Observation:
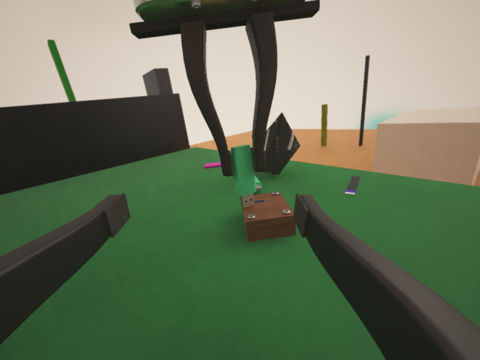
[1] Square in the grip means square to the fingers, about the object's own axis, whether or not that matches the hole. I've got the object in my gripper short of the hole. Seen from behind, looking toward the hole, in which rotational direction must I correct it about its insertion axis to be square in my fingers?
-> Clockwise

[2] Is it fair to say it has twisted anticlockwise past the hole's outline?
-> Yes

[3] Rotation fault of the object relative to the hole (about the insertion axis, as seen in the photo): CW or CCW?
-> CCW

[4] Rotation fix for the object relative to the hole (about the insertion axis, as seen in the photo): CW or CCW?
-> CW

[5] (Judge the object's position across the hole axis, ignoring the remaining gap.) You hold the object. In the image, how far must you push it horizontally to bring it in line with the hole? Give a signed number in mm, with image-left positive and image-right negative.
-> -10 mm

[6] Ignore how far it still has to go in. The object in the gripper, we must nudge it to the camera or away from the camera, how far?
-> Away from the camera, 11 mm.

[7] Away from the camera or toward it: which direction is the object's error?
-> Toward the camera.

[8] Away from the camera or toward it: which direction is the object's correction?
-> Away from the camera.
